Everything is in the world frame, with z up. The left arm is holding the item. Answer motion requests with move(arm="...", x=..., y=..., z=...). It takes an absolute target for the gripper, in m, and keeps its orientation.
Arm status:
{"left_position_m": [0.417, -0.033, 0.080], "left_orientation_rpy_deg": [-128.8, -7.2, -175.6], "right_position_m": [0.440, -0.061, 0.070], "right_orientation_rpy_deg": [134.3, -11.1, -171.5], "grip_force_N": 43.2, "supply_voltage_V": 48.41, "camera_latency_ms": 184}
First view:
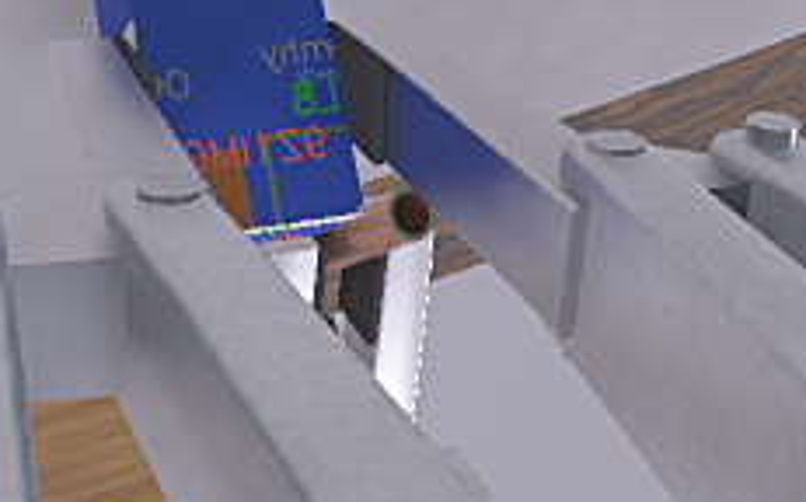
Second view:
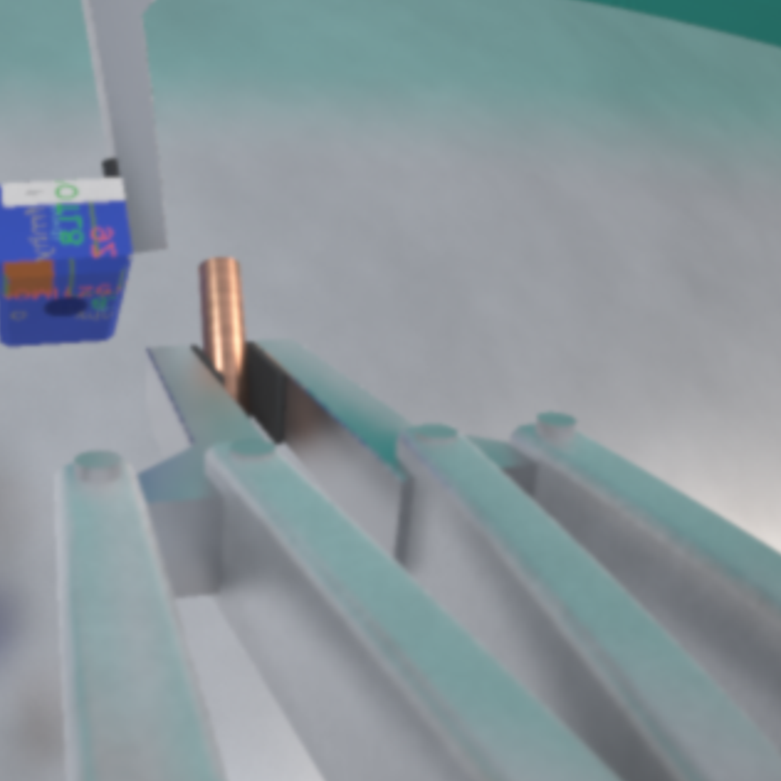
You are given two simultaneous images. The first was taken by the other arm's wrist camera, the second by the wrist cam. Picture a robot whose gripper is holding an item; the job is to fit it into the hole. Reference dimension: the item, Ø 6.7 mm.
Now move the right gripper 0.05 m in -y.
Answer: move(arm="right", x=0.440, y=-0.111, z=0.070)
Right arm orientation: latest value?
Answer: [134.3, -11.1, -171.5]
